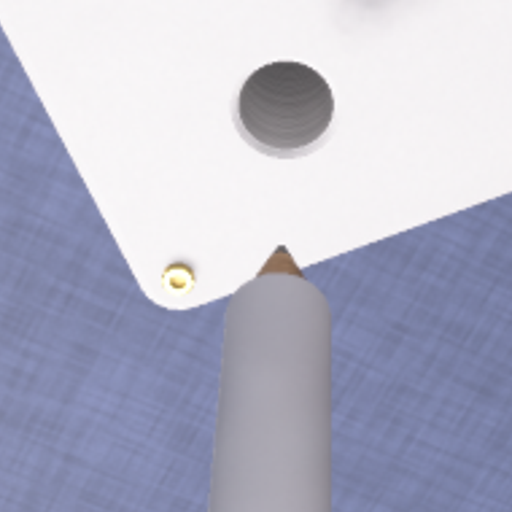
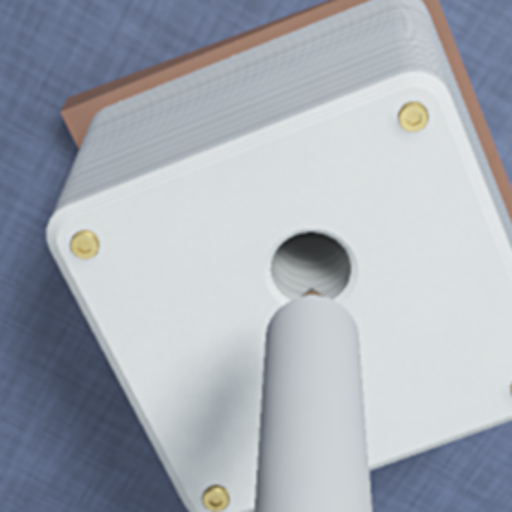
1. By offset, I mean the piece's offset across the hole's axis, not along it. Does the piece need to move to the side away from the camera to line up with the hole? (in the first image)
No
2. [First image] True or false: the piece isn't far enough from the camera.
False
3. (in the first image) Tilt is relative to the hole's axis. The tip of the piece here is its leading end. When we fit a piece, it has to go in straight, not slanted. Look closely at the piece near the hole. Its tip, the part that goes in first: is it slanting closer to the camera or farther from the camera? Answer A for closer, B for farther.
A
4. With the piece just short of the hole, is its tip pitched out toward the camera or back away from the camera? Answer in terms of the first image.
Out toward the camera
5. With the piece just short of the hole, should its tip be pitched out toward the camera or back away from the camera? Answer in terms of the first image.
Back away from the camera
